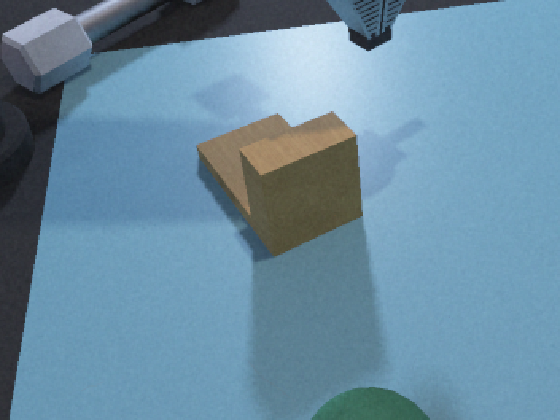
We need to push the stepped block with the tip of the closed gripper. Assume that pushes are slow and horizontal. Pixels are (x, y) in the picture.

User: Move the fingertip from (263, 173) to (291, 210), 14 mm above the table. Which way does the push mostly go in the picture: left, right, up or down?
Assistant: down

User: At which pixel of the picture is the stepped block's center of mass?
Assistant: (290, 178)

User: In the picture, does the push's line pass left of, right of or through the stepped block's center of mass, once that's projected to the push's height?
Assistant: Left of it

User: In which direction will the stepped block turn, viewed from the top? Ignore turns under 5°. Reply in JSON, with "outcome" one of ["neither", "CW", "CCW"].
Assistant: {"outcome": "CCW"}
